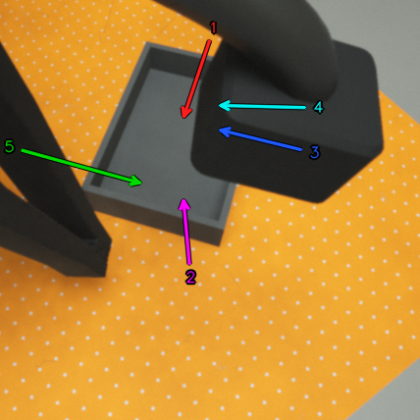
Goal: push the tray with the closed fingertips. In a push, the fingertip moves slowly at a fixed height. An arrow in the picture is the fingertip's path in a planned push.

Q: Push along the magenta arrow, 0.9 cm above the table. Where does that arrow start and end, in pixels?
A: From (189, 263) to (183, 200)

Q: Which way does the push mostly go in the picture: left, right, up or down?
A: up

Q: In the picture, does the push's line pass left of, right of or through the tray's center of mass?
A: Through it

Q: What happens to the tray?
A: It slides along with almost no turn.
